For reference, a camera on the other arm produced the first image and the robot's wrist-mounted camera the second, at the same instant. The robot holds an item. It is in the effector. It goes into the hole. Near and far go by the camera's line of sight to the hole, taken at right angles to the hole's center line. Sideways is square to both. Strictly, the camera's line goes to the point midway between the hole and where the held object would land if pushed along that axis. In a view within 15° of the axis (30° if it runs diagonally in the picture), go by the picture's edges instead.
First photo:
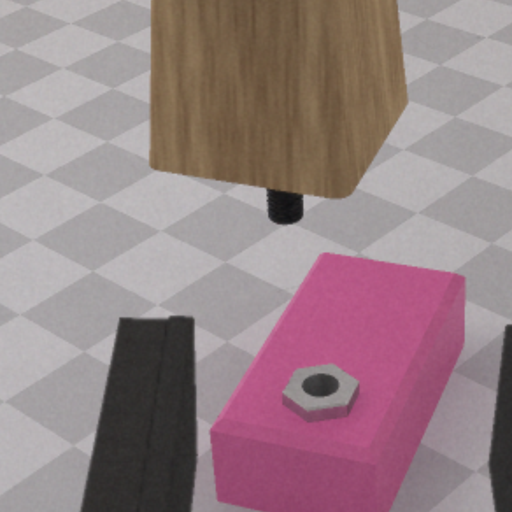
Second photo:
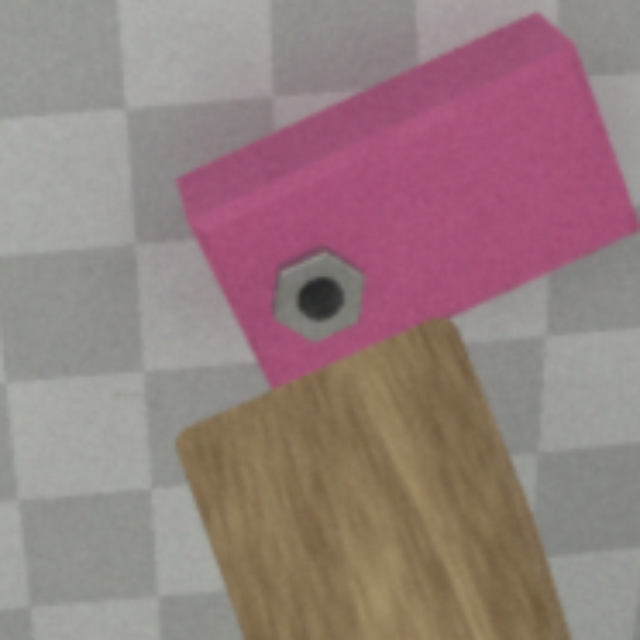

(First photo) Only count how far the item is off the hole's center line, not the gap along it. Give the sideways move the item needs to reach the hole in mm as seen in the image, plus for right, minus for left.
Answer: +4.3 mm
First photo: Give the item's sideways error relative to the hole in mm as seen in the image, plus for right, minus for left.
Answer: -4.3 mm
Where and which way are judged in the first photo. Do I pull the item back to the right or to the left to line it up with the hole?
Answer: right
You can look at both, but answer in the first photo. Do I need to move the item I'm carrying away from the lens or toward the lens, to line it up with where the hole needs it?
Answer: I need to move it away from the lens.
